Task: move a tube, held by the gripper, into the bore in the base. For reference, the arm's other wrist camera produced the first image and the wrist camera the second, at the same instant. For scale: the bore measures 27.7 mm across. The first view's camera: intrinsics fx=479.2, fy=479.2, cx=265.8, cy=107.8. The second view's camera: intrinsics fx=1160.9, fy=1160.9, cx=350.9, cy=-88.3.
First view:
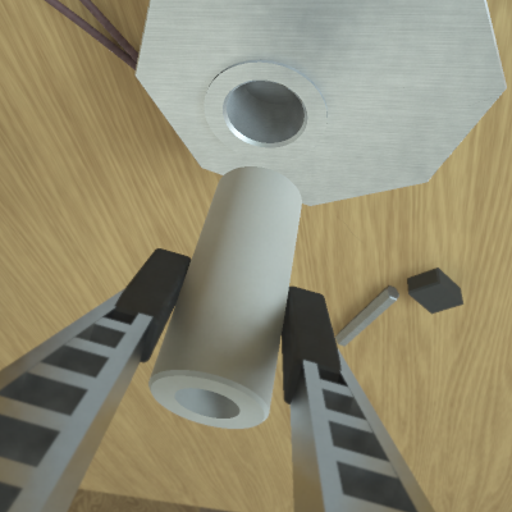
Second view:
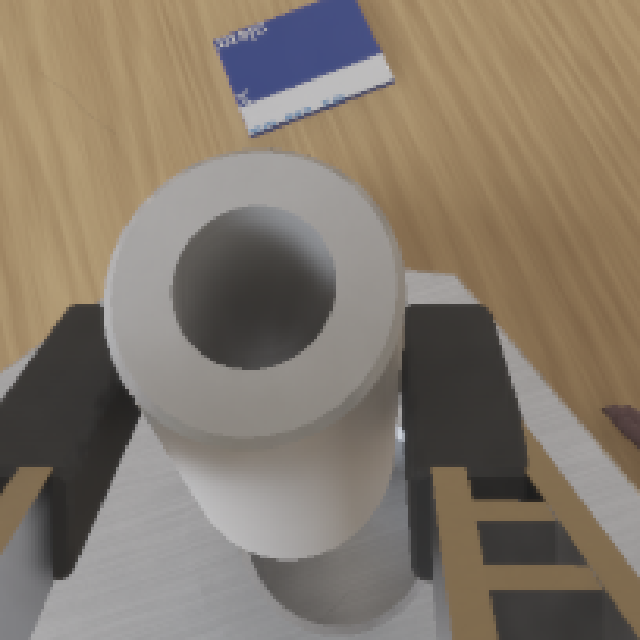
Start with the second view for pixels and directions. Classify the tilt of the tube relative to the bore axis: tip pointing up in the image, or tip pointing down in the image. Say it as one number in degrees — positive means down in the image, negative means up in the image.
1
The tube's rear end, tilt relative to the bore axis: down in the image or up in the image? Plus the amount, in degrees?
1 degree up
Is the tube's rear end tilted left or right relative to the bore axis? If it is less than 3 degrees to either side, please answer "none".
none
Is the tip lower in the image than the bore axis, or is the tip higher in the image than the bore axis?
higher
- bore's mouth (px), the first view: x=264, y=115
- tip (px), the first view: x=258, y=197
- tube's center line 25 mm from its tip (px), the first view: x=240, y=270
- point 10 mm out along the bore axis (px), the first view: x=260, y=134
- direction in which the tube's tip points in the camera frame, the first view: [0.18, -0.61, 0.77]
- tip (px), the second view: x=291, y=441
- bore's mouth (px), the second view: x=339, y=514
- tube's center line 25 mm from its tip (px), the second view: x=278, y=386
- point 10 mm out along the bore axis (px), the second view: x=335, y=502
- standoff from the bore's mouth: 34.4 mm
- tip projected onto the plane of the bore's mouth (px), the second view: x=309, y=492
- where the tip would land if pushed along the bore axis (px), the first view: x=274, y=124
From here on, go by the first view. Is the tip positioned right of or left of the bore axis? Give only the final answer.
right
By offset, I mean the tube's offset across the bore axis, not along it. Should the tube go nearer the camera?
Yes
